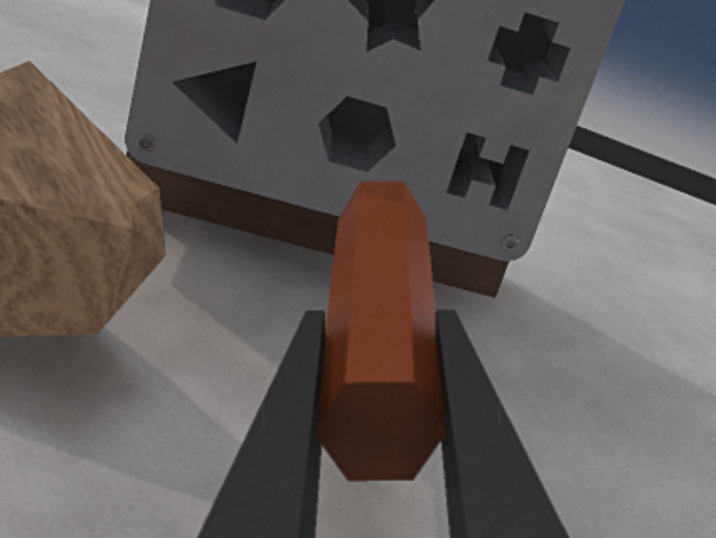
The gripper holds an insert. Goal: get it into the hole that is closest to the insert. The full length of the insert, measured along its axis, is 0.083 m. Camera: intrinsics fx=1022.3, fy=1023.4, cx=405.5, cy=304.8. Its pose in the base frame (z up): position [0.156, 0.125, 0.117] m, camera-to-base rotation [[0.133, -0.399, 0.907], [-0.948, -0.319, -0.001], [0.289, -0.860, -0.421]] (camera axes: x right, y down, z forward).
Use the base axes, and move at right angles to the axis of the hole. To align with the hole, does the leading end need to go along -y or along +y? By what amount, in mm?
+y, 7 mm

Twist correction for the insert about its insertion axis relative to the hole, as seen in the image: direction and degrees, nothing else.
clockwise 17°

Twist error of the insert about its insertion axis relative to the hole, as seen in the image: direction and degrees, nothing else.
counterclockwise 17°

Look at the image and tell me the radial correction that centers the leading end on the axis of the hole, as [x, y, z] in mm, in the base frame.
[-1.2, 7.1, 3.0]
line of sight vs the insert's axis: 21°

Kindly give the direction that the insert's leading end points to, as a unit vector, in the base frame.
[0.99, 0.15, -0.01]
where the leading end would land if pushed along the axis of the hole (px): (382, 153)

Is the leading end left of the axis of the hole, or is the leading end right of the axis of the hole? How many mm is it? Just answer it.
right, 6 mm
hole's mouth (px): (357, 134)

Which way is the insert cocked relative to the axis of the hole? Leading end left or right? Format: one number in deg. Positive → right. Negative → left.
0
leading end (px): (382, 217)
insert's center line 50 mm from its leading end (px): (381, 325)

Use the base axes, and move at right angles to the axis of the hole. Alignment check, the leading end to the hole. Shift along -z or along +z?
+z
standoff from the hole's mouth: 43 mm

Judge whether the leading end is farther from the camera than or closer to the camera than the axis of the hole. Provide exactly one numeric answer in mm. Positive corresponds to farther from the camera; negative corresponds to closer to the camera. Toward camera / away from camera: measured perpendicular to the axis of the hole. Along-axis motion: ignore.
5

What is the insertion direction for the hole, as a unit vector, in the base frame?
[0.99, 0.16, 0.00]
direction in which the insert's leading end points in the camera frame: [-0.02, -0.43, 0.90]
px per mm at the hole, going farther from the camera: 3.9
